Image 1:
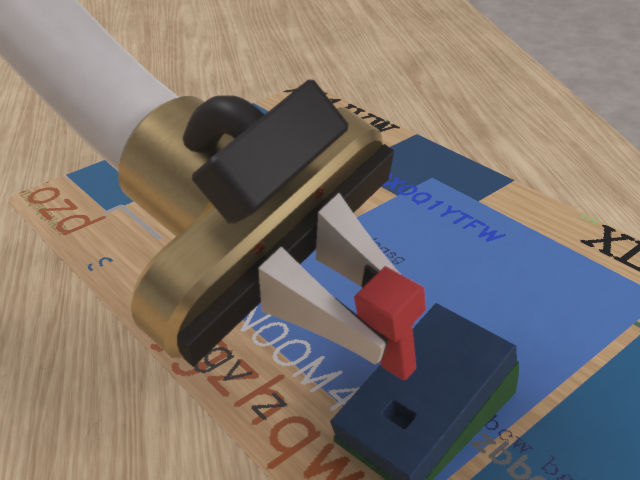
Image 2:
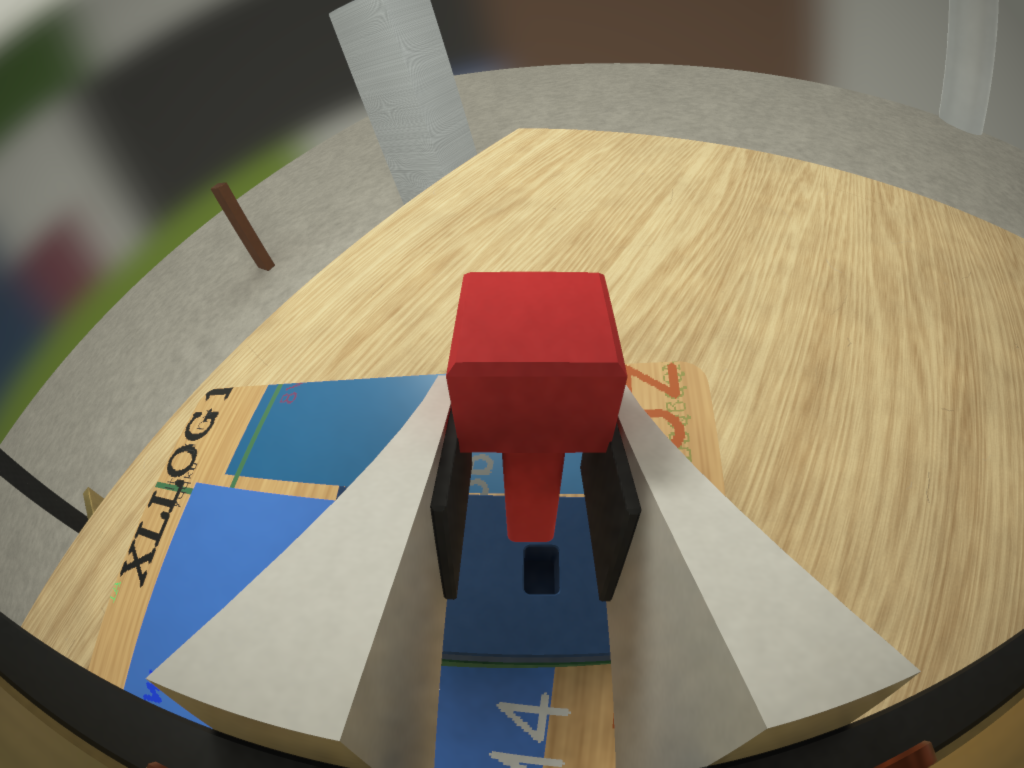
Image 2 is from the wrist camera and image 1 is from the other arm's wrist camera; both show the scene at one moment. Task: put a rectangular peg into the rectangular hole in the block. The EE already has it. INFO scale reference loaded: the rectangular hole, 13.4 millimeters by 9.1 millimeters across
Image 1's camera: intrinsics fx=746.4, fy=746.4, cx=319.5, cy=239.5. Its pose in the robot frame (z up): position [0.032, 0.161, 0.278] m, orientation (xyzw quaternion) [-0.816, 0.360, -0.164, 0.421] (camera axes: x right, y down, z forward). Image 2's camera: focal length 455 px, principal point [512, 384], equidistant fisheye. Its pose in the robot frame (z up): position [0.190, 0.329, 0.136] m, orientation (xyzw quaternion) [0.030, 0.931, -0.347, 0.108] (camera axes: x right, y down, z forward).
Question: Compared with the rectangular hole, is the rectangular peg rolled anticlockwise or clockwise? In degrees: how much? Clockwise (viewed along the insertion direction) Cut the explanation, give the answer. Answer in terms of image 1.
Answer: 0°
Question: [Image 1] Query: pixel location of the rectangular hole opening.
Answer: [398, 414]
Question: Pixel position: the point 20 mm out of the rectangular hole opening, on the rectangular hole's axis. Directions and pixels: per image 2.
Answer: [549, 542]
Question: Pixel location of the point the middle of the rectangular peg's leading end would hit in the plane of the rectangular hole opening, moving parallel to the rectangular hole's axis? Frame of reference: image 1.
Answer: [407, 407]
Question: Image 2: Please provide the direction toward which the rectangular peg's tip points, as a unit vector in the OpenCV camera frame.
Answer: [0.02, 0.68, 0.74]
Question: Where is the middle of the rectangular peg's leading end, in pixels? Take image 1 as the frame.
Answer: [398, 366]
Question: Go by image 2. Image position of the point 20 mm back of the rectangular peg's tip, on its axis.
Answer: [532, 456]
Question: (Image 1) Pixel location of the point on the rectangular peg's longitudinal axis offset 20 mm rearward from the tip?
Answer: [394, 337]
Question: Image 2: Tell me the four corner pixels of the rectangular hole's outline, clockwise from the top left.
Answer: [524, 545], [558, 546], [560, 594], [523, 594]
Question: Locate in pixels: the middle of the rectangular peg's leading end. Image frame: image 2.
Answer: [530, 512]
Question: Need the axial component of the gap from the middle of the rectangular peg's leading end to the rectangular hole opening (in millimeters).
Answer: 33
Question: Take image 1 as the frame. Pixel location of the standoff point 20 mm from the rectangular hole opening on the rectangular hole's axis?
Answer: [392, 389]
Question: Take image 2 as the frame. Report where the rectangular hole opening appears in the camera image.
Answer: [541, 569]
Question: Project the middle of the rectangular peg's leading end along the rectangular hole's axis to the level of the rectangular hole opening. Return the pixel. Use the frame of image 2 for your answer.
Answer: [523, 564]
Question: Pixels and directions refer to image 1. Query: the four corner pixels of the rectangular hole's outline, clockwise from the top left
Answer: [393, 398], [417, 414], [404, 429], [380, 413]
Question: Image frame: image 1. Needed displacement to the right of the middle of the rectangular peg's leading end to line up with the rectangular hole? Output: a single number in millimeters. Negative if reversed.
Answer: -5
